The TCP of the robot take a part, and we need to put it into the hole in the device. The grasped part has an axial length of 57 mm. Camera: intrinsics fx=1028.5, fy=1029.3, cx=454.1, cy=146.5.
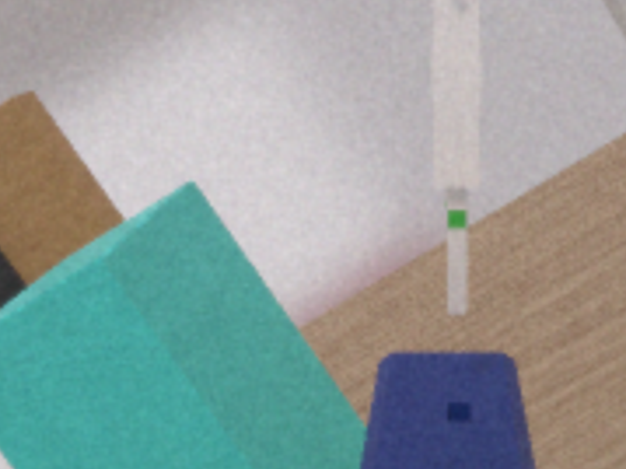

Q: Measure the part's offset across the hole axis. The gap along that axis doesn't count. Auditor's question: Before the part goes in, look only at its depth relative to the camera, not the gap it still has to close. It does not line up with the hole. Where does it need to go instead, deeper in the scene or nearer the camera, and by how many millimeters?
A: Nearer the camera, 1.6 mm
